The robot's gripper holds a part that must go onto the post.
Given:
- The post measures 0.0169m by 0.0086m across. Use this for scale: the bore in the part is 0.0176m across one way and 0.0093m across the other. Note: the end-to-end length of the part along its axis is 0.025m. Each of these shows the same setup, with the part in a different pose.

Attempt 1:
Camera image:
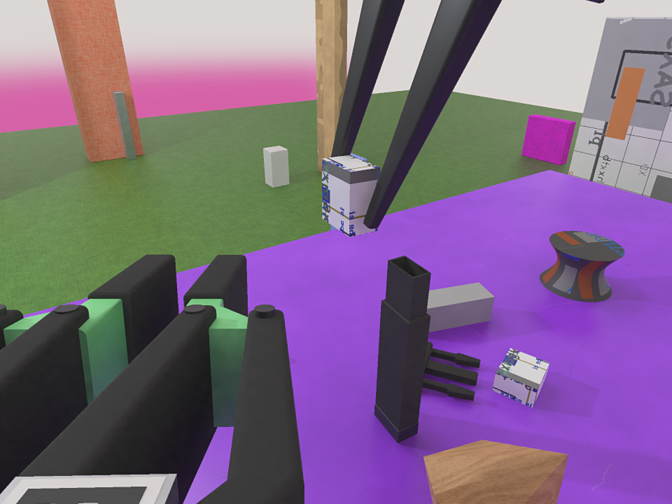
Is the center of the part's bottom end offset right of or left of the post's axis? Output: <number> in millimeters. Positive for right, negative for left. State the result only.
-24

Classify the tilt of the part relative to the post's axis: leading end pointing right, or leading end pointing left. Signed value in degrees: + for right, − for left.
0

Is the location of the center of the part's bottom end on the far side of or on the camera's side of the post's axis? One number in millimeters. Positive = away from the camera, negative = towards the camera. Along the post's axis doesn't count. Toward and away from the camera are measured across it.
+1

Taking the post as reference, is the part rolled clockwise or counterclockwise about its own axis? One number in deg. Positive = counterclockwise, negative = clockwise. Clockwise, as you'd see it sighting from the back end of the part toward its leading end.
0

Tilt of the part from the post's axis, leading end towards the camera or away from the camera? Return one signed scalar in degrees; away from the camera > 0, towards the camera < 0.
-2

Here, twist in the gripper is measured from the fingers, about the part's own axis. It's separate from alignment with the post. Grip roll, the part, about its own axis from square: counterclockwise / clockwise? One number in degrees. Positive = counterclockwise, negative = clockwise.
0

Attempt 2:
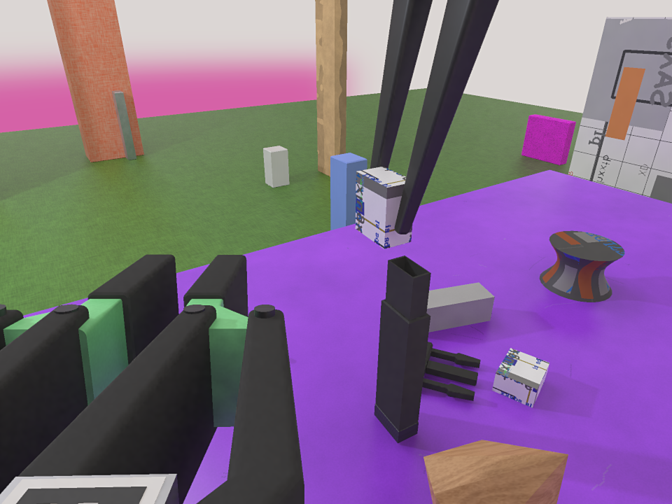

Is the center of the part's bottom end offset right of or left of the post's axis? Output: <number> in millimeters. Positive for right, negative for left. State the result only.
-11

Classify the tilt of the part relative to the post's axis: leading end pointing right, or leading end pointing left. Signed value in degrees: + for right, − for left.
0

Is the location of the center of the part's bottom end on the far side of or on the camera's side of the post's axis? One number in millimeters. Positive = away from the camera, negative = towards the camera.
+4

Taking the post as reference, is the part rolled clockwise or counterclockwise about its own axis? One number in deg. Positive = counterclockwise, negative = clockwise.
0

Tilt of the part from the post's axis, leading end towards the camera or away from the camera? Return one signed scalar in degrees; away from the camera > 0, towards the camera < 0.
+1

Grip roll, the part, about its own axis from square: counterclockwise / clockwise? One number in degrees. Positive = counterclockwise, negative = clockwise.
+9

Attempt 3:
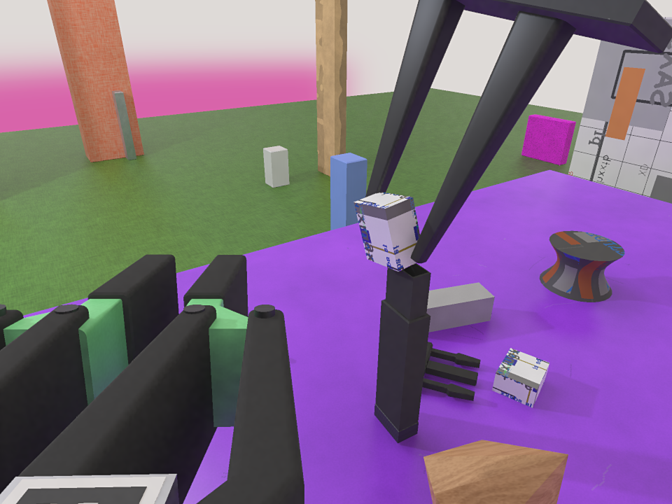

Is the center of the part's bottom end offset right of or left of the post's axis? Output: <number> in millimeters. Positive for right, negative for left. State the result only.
-6

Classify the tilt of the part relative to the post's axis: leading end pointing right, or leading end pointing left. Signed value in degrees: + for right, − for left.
+15

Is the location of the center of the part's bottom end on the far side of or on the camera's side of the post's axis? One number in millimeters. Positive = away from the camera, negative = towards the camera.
-4

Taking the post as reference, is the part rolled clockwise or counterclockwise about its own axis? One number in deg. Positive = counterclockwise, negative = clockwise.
+1

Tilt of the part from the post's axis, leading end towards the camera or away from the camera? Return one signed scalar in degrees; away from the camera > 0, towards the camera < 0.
-4

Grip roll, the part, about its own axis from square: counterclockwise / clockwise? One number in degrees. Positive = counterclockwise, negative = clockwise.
-1

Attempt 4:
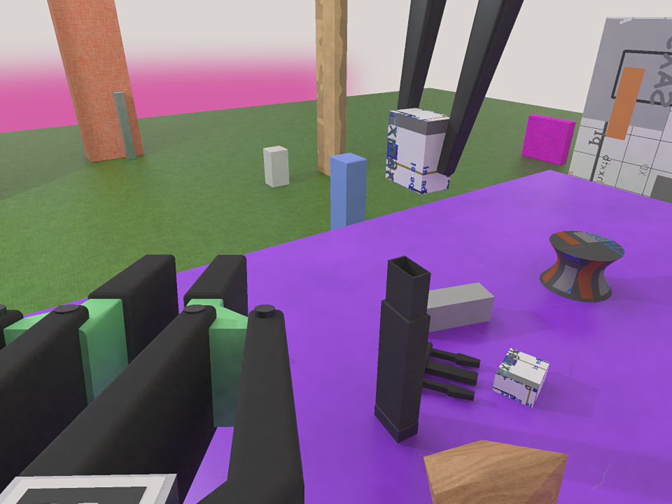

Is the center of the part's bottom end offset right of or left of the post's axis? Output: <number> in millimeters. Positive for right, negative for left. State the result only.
0

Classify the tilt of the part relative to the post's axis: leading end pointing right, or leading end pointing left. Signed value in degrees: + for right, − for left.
0

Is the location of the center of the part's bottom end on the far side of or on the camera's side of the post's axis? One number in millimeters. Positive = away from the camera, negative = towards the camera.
0

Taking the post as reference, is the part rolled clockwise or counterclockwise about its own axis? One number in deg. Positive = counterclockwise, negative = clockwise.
0

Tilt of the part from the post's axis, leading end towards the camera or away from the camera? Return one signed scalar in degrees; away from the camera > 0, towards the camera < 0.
0

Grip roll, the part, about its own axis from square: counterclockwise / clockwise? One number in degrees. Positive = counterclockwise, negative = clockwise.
0

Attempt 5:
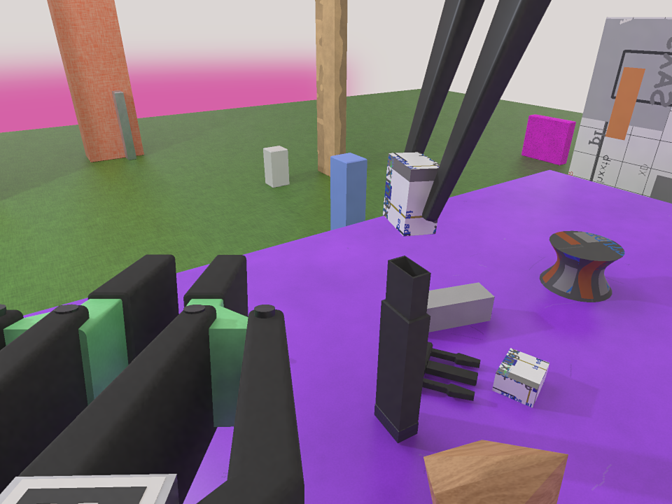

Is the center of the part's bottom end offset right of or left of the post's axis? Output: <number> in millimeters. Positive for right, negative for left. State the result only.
-2

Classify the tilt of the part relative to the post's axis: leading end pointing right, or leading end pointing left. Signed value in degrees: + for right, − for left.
-2

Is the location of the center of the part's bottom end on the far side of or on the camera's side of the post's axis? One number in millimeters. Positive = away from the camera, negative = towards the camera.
-2

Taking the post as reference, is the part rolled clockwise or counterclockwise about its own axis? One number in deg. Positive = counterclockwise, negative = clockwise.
-14

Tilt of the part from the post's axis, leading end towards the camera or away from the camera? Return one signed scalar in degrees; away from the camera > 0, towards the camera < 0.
-1

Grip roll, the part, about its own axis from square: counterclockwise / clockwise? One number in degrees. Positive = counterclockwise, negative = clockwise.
0

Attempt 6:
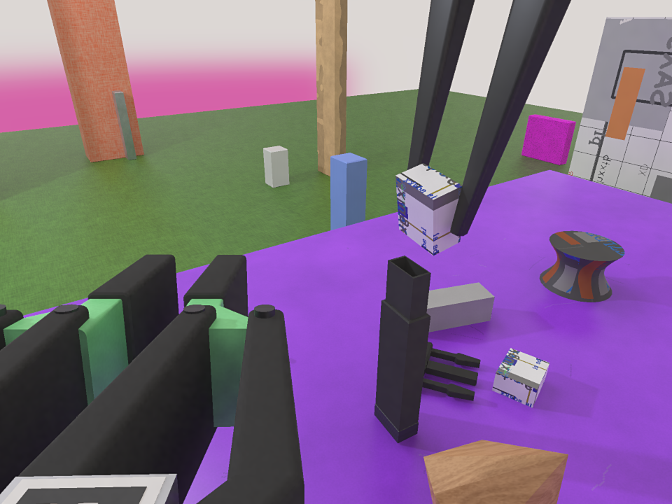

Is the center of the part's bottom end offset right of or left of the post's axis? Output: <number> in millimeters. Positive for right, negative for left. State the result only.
+6

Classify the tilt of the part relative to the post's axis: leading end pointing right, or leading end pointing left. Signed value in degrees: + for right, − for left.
+5

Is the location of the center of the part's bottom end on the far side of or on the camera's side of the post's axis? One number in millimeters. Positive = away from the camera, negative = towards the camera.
0

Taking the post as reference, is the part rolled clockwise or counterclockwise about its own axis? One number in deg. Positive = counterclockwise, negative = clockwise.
0

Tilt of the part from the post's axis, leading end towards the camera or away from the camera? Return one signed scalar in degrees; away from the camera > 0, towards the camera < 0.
+14

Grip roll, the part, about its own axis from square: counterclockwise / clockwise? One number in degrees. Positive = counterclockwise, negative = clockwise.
-1

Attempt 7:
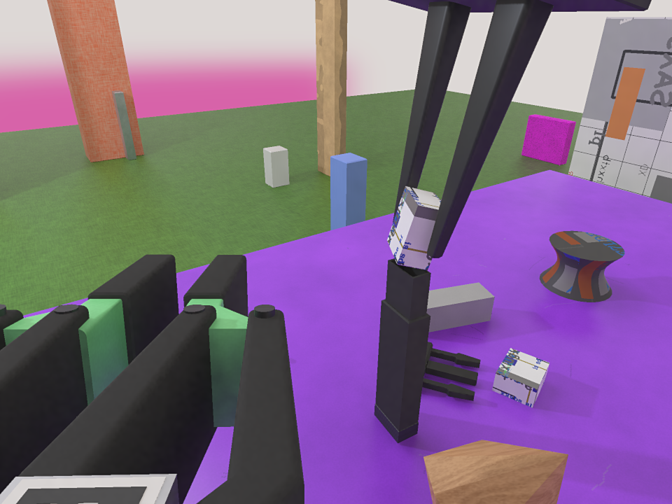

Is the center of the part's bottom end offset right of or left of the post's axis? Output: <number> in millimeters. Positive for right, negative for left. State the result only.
-1

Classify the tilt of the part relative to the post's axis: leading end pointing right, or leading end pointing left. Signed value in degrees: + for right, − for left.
-14

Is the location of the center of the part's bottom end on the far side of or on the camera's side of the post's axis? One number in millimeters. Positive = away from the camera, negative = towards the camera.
+3

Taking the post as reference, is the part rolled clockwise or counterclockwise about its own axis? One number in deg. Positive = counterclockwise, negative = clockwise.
-25

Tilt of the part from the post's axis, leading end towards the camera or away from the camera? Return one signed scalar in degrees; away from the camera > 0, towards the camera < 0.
-4

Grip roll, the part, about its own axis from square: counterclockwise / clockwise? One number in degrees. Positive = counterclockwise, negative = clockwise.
-15

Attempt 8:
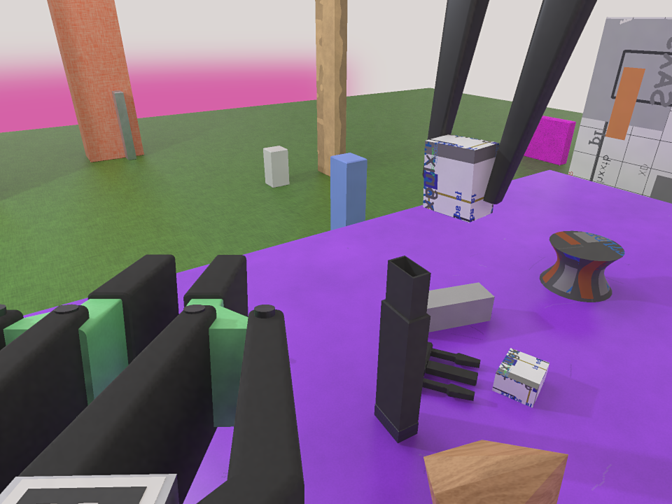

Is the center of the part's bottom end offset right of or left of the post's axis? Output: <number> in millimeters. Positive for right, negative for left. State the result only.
+15

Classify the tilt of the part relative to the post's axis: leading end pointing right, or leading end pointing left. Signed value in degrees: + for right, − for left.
+4

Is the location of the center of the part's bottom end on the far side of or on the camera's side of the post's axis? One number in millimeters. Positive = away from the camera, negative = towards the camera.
-4

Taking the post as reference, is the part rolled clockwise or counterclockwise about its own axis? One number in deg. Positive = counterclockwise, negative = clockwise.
+8

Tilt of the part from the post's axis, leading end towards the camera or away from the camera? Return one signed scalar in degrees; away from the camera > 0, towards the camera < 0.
0

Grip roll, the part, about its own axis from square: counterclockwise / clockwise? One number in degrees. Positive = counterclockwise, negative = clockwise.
-1
